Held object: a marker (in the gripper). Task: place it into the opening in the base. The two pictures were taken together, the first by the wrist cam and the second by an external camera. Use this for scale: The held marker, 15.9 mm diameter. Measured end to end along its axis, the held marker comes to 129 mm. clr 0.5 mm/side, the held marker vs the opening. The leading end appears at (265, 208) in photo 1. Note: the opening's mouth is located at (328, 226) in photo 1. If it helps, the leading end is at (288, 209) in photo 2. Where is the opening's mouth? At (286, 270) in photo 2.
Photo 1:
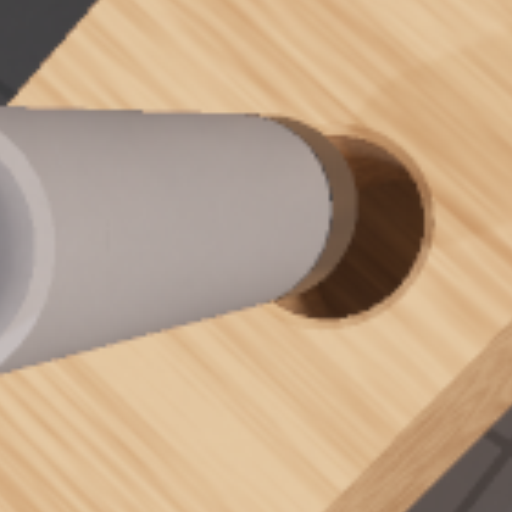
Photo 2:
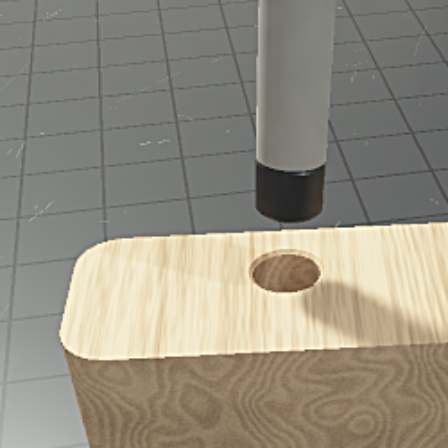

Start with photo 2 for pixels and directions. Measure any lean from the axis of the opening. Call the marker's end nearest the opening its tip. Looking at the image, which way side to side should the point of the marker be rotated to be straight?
Right
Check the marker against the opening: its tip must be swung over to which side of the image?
Right
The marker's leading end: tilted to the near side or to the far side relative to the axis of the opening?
Near side
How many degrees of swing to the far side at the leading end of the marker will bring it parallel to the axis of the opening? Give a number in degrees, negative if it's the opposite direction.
+6.0
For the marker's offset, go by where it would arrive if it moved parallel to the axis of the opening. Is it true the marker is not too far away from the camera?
Yes
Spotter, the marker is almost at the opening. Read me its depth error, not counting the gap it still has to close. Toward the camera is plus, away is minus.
+1.1 mm
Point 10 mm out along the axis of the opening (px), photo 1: (305, 214)
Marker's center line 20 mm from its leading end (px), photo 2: (292, 126)
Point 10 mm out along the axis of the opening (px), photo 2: (284, 235)
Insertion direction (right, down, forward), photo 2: [0.02, 0.72, 0.70]
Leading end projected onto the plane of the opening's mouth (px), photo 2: (292, 272)
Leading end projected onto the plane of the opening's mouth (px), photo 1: (308, 230)
